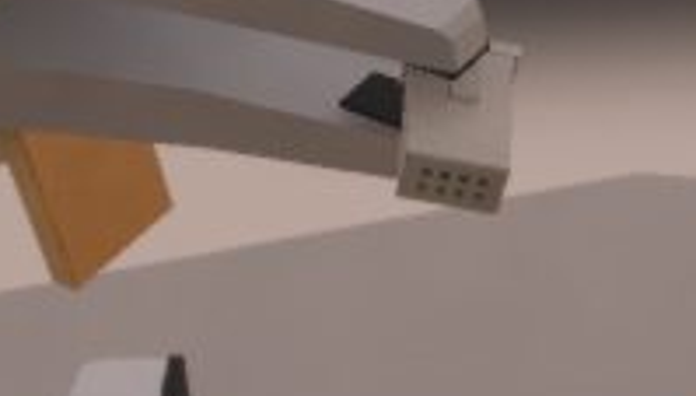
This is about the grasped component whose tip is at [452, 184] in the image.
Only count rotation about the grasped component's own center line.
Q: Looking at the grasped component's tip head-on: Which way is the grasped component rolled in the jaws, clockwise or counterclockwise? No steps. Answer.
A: Clockwise
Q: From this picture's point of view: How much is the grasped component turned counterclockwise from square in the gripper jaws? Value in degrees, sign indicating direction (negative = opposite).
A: -20
